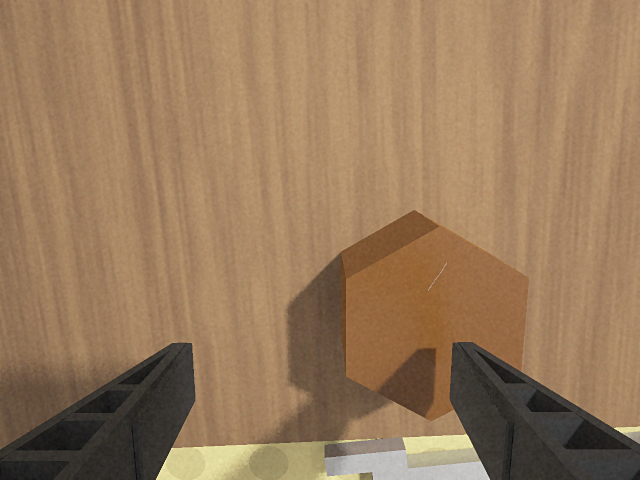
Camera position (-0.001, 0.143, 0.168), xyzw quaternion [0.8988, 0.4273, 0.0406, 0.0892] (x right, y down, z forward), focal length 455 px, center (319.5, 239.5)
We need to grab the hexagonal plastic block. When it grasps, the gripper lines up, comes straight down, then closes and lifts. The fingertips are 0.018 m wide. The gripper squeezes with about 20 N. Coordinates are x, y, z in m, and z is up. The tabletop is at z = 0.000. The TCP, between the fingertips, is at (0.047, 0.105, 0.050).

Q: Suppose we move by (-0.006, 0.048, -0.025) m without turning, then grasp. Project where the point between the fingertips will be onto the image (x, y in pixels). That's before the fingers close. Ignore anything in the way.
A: (428, 233)

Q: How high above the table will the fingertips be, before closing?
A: 0.025 m

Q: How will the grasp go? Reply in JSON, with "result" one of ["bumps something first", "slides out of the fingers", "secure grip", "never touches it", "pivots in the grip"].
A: {"result": "slides out of the fingers"}
